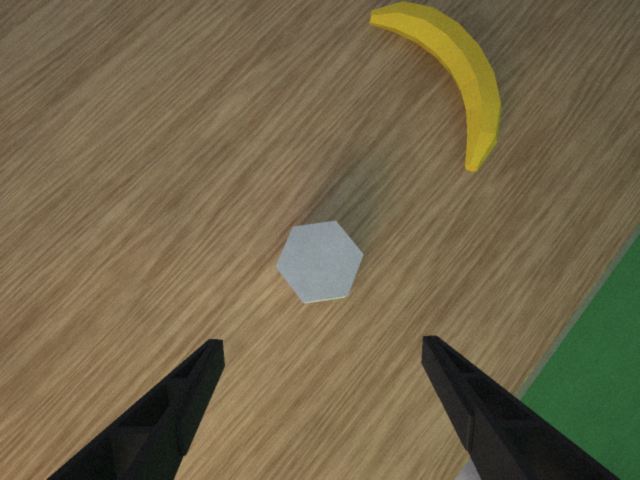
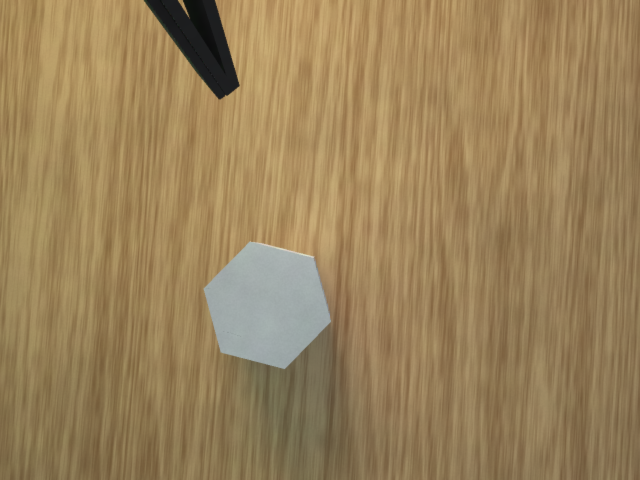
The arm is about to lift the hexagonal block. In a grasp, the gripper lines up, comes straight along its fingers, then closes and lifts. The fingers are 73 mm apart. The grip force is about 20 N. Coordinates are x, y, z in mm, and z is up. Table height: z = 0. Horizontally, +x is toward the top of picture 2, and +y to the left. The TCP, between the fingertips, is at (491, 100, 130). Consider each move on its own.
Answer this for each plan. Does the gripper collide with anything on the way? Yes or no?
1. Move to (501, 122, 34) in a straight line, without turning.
No
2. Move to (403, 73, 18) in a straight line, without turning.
Yes
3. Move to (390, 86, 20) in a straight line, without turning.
Yes
